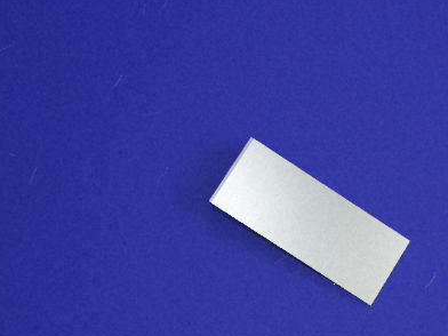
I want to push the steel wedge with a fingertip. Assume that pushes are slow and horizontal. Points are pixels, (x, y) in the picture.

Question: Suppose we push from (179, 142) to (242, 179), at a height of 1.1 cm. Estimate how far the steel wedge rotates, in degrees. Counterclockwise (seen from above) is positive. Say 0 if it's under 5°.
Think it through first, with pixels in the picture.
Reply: In the picture, it goes mostly right.
The center of mass is at (290, 210).
The push's line passes through the center of mass.
Pushing right, through the center of mass, slides it with almost no turn.
Answer: 0
